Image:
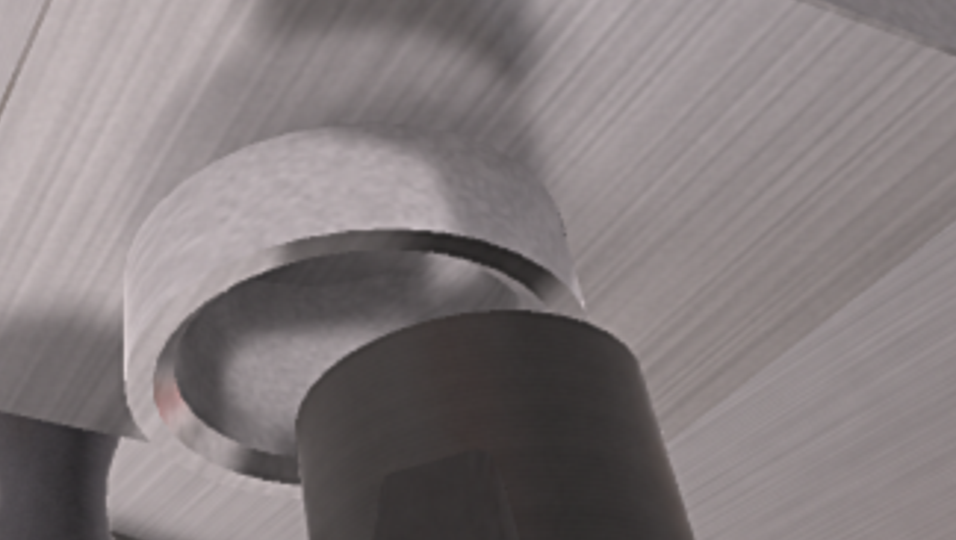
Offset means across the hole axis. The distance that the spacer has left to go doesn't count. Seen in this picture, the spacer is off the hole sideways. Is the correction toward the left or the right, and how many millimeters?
Toward the left, 8.8 mm
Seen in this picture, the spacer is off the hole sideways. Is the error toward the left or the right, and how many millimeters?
Toward the right, 8.8 mm
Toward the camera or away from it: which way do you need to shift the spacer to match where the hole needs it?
Away
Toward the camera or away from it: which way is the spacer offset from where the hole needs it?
Toward
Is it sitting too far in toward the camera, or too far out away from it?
Too far in toward the camera
